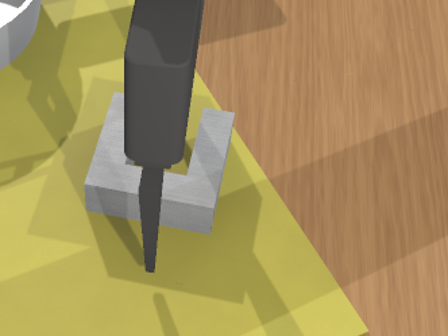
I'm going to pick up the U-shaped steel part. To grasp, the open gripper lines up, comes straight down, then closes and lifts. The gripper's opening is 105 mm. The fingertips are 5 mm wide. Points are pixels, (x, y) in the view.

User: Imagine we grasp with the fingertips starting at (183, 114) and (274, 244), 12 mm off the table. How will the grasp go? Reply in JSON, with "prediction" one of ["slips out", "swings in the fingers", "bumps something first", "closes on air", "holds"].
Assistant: {"prediction": "swings in the fingers"}
